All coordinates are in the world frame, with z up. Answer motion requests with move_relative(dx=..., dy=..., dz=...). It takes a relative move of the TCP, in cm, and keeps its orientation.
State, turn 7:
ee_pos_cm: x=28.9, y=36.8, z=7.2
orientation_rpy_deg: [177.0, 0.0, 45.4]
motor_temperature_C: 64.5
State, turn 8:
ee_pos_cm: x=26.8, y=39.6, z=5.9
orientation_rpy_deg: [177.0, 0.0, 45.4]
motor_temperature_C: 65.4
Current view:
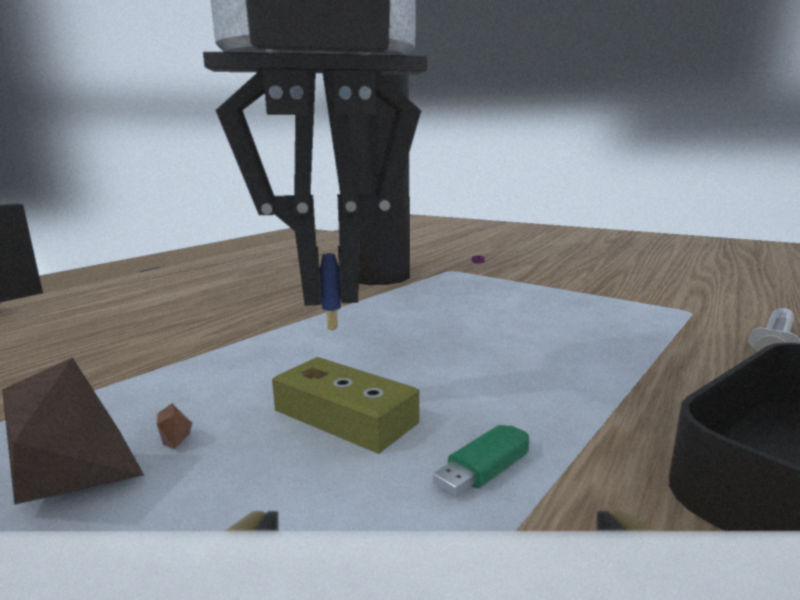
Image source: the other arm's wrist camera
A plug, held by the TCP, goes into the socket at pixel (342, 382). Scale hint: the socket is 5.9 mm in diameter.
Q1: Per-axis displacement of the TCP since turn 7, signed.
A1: x=-2.1, y=2.8, z=-1.3

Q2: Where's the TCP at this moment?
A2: x=26.8, y=39.6, z=5.9
